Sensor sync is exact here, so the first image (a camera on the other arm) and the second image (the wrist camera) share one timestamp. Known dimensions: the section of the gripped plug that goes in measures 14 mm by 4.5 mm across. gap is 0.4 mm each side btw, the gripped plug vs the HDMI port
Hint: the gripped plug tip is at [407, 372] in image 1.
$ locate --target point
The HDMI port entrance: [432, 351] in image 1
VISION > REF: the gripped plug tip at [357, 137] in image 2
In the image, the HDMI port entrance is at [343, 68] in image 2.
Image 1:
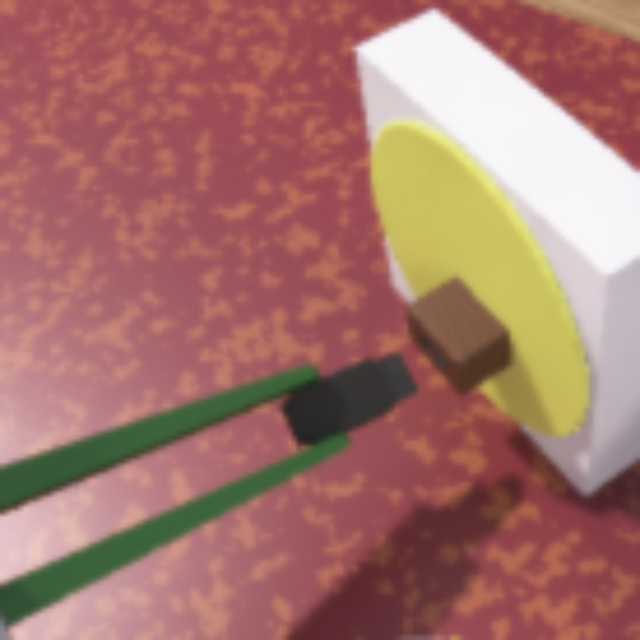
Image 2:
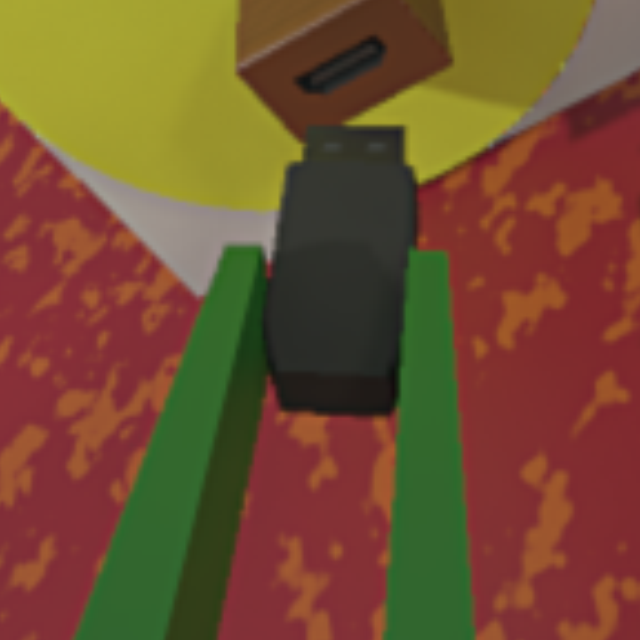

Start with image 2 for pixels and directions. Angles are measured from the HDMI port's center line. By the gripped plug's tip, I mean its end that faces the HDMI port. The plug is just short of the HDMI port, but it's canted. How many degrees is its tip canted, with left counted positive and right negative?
-7.1°
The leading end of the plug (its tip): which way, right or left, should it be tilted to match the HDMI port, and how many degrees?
Left, 7.1°
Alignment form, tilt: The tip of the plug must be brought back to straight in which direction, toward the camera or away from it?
The tip must be brought back 2.9° toward the camera.
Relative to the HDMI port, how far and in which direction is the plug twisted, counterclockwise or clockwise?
It's twisted 29.4° clockwise.
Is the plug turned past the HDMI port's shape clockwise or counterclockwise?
clockwise
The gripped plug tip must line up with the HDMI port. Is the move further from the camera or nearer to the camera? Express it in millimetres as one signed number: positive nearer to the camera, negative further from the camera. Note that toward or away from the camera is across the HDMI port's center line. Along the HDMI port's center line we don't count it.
4.2
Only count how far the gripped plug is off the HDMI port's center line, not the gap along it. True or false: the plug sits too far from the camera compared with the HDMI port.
True
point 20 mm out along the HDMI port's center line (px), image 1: [377, 385]
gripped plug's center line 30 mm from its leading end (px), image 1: [318, 412]
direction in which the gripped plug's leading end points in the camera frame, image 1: [0.85, -0.38, 0.36]
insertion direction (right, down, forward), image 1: [0.81, -0.50, 0.31]
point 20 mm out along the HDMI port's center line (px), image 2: [350, 177]
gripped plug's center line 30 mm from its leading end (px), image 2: [340, 322]
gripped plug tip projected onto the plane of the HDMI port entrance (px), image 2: [353, 90]
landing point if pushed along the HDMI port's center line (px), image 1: [431, 357]
